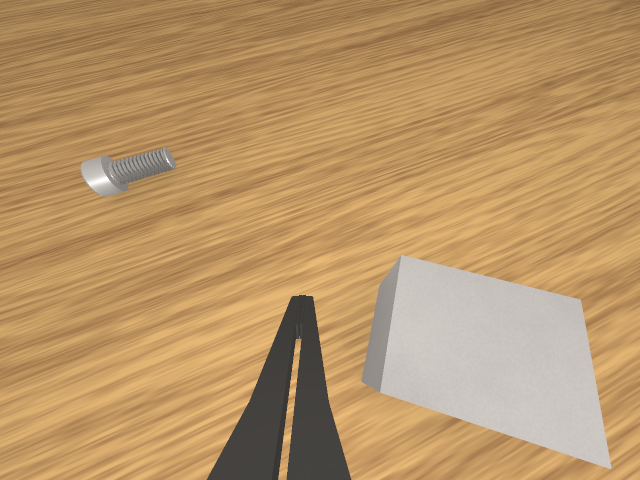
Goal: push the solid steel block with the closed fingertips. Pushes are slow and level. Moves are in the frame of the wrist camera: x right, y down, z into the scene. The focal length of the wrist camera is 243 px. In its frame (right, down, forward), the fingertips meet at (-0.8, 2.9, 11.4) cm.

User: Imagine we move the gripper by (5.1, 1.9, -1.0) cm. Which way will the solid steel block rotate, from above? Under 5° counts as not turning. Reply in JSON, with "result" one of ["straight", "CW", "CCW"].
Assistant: {"result": "CCW"}

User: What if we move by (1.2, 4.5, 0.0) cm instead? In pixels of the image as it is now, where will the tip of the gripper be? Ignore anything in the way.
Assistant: (328, 396)
